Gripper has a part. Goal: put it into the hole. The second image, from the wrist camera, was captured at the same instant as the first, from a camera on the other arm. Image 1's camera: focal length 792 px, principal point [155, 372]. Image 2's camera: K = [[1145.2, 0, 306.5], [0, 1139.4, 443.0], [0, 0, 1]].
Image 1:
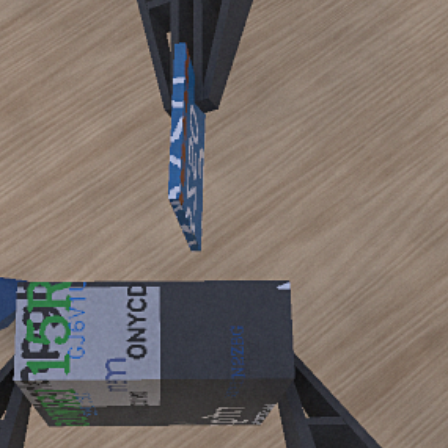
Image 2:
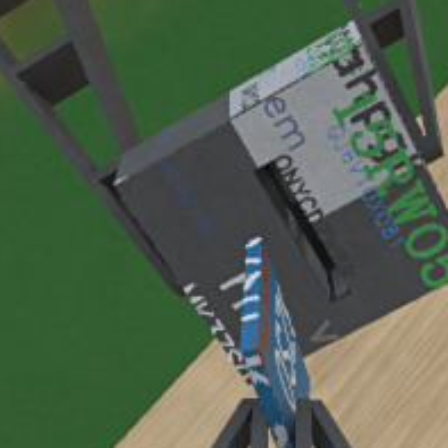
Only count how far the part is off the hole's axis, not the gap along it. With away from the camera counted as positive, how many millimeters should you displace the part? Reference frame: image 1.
-2 mm
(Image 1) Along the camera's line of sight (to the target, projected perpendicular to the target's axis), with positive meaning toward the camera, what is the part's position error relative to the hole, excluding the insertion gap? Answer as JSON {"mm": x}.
{"mm": -2}
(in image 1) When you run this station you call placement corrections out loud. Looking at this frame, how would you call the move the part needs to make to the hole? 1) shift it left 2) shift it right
1
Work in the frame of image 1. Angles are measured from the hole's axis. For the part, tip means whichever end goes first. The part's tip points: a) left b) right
a
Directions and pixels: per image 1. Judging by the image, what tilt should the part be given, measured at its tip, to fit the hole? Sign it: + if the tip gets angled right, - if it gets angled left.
3.0°
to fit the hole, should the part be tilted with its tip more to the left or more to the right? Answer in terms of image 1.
right
